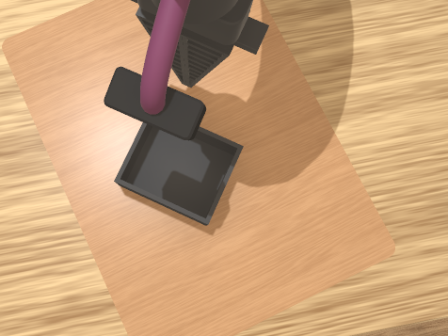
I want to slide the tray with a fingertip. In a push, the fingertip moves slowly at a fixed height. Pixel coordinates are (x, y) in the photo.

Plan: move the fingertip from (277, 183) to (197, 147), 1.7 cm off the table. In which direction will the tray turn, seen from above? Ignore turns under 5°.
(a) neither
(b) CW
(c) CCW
c
